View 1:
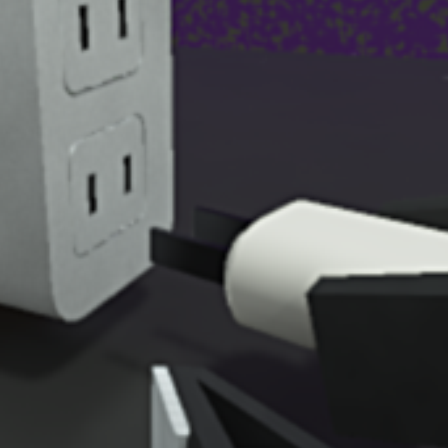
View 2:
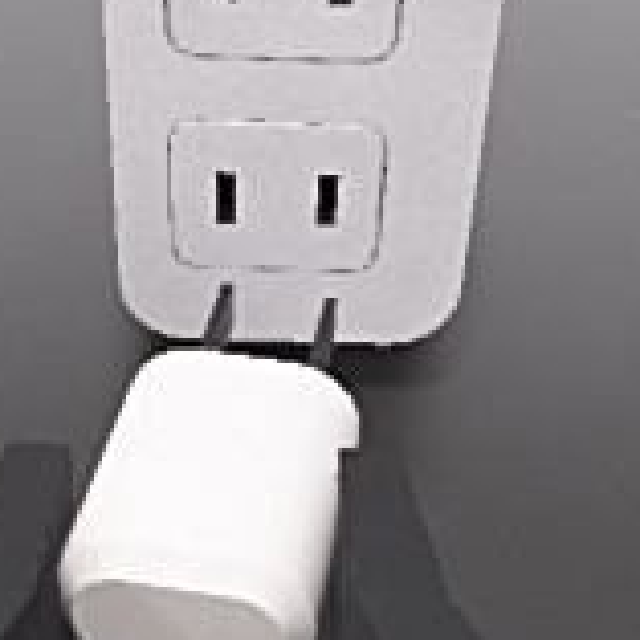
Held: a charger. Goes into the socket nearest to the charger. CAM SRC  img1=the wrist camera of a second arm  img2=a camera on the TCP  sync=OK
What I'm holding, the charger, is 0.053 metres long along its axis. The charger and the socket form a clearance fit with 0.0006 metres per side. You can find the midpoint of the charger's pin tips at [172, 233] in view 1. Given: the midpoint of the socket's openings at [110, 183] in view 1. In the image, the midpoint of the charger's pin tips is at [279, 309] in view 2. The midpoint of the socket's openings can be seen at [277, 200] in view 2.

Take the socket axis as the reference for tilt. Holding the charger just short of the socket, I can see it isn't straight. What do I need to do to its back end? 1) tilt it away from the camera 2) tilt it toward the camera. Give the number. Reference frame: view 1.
1
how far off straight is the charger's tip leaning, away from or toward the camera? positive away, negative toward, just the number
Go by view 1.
+10°
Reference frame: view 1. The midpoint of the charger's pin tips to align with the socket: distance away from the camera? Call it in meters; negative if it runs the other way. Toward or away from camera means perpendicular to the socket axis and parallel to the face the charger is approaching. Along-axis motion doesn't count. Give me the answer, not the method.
-0.0034
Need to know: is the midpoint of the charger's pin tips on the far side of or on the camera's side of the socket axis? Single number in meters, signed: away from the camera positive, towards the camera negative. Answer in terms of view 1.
0.0034
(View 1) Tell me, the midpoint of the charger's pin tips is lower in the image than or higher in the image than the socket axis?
Lower
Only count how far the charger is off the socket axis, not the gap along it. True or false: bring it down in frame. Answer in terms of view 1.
False
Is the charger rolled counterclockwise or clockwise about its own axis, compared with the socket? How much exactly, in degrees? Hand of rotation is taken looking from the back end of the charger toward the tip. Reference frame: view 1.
0°
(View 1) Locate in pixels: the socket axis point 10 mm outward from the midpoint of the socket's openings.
[158, 191]
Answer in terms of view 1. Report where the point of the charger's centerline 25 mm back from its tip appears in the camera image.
[297, 268]
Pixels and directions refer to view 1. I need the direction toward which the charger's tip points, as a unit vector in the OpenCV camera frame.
[-0.70, -0.21, 0.68]
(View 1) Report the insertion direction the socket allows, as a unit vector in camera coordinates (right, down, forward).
[-0.82, -0.14, 0.55]
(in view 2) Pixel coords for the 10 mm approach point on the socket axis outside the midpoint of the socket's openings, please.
[277, 244]
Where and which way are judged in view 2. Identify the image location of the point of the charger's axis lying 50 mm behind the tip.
[184, 611]
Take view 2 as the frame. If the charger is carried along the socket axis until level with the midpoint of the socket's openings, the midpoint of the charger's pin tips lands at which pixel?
[279, 252]
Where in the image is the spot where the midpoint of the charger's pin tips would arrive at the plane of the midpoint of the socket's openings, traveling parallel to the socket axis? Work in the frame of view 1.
[113, 222]
